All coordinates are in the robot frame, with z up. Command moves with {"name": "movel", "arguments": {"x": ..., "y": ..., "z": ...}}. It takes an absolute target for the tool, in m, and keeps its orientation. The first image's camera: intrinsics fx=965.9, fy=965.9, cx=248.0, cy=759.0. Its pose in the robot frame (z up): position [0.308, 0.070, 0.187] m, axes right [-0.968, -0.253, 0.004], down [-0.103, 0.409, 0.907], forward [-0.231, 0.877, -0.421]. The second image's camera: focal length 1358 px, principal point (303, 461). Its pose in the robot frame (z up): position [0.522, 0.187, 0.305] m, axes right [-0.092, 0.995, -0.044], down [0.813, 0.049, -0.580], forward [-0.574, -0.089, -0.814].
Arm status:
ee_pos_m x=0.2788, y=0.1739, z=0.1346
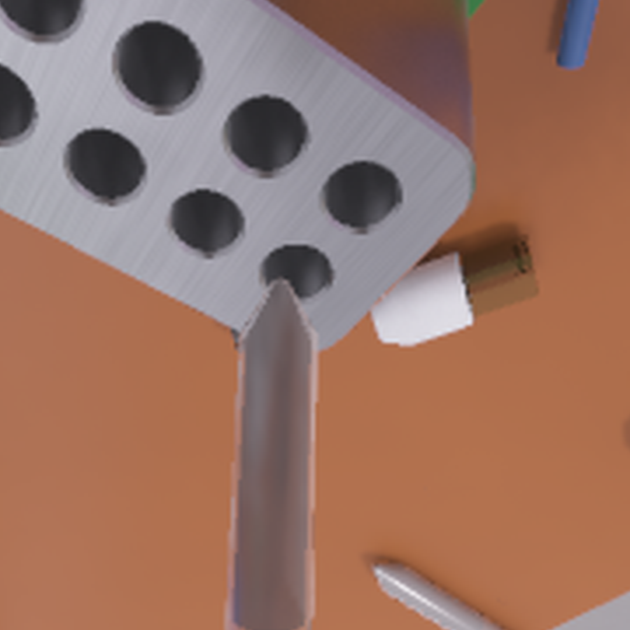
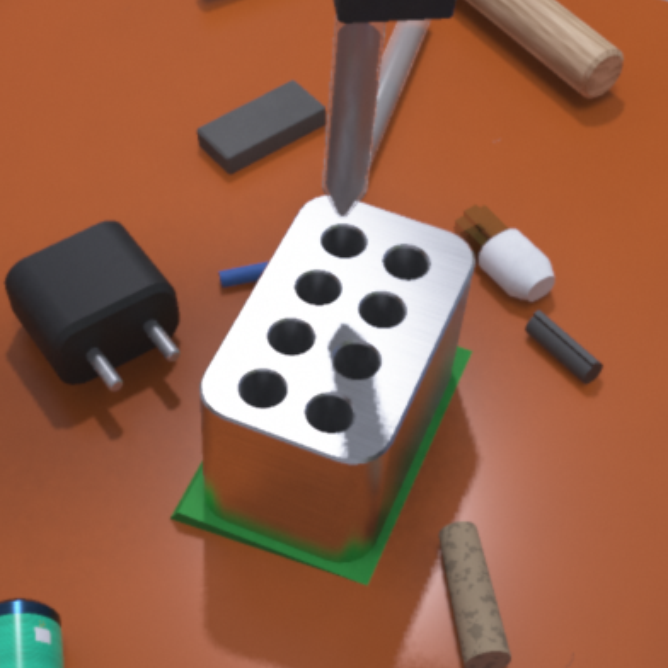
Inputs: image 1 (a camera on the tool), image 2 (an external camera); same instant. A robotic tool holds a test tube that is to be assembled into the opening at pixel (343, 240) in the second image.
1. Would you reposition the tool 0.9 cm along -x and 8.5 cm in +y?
{"name": "movel", "arguments": {"x": 0.2698, "y": 0.2589, "z": 0.1346}}

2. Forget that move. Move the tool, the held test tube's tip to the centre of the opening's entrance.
{"name": "movel", "arguments": {"x": 0.2654, "y": 0.1729, "z": 0.1120}}
